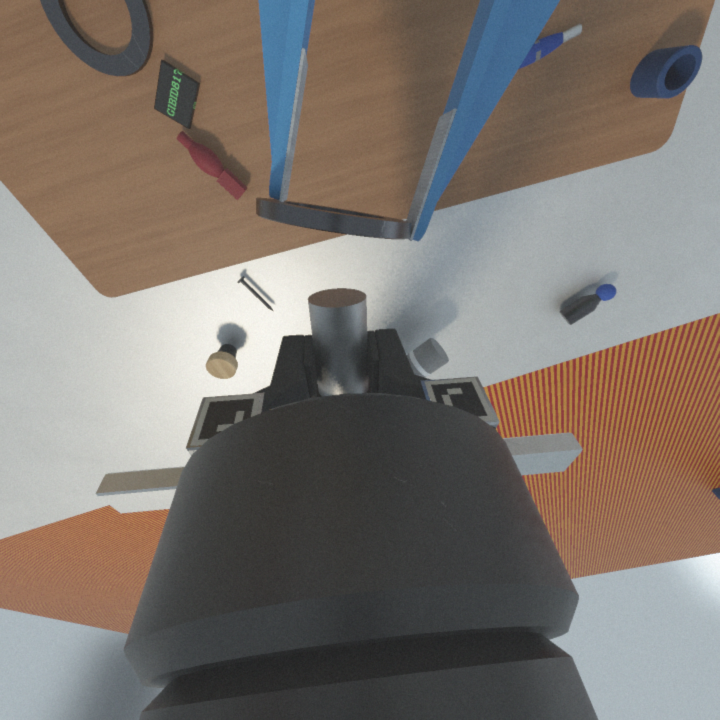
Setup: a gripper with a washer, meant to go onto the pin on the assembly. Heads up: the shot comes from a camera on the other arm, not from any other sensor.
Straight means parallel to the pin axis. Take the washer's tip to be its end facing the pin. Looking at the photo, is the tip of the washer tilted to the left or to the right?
To the left.
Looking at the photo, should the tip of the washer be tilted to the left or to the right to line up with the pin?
To the right.
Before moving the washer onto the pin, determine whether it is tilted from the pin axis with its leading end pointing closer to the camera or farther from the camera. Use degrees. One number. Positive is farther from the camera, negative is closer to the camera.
-3
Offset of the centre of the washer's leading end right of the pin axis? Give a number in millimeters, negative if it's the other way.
0.9
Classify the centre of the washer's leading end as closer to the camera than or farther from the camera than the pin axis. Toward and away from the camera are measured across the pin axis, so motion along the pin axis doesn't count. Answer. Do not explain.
farther
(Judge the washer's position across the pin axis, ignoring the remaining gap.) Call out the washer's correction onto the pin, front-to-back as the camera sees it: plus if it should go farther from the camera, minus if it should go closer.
-3.1 mm
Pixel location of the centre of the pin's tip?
(337, 297)
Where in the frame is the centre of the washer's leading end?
(334, 225)
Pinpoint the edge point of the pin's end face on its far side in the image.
(336, 288)
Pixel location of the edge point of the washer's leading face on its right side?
(407, 236)
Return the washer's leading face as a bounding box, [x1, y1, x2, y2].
[256, 213, 408, 239]
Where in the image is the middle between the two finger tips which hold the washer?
(347, 219)
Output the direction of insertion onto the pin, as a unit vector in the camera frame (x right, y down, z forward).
[0.03, 0.87, 0.50]
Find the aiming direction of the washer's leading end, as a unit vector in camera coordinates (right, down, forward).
[-0.15, 0.89, 0.44]
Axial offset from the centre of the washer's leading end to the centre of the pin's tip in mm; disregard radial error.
22.3 mm
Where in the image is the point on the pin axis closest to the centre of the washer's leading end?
(332, 226)
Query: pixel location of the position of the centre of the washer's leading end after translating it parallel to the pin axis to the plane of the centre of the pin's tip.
(339, 294)
